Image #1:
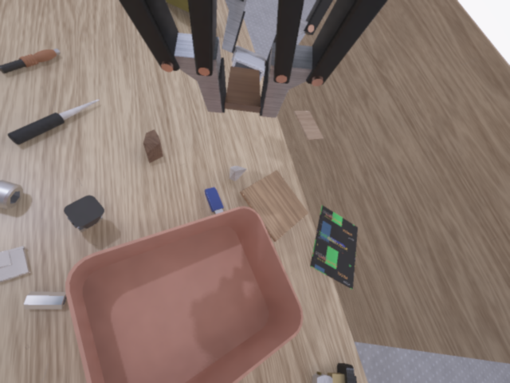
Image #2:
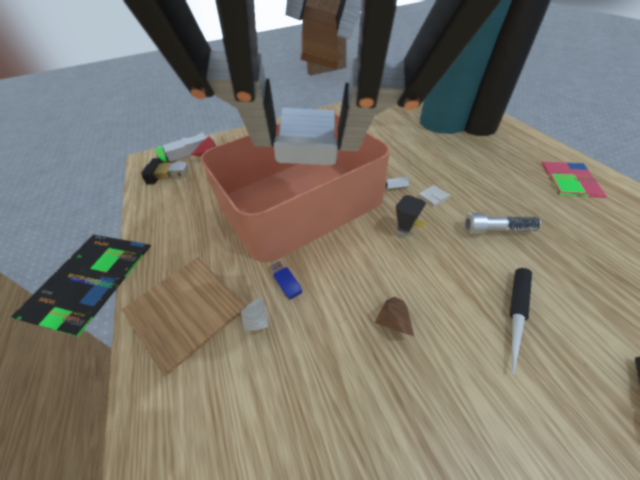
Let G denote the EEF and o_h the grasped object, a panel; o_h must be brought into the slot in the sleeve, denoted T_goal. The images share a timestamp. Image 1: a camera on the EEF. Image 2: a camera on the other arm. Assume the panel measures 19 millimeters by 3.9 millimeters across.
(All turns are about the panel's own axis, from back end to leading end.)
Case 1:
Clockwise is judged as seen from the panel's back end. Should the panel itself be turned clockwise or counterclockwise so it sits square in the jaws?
counterclockwise

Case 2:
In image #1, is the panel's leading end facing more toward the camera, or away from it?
away
